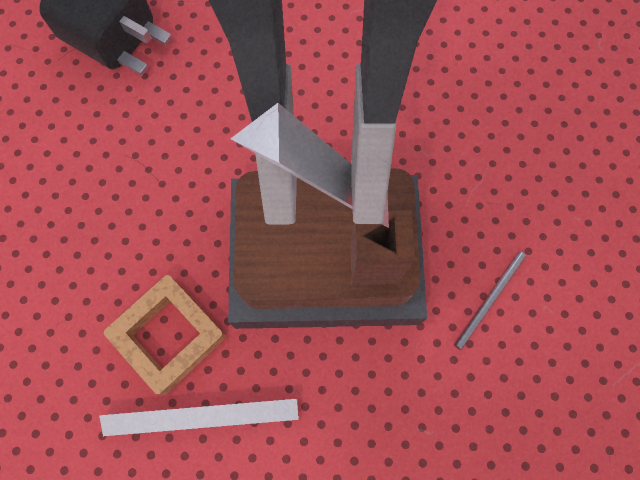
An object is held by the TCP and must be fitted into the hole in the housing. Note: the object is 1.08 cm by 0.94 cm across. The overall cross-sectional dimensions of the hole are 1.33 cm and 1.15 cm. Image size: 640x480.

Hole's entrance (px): [384, 234]
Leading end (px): [378, 211]
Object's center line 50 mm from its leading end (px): [331, 180]
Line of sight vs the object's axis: 16°
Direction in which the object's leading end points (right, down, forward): [0.32, 0.10, 0.94]
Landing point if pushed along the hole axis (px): [373, 231]
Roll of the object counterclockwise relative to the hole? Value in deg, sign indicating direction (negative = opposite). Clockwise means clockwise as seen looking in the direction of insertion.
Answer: -1
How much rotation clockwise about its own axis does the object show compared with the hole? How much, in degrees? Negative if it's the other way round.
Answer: 1
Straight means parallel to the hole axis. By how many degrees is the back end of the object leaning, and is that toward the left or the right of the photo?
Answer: 14°, toward the left.
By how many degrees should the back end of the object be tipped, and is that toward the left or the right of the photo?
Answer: 14°, toward the right.
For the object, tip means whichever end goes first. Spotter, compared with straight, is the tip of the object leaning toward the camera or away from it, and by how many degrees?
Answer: Away from the camera, 14°
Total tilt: 20°
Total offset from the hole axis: 4.3 mm
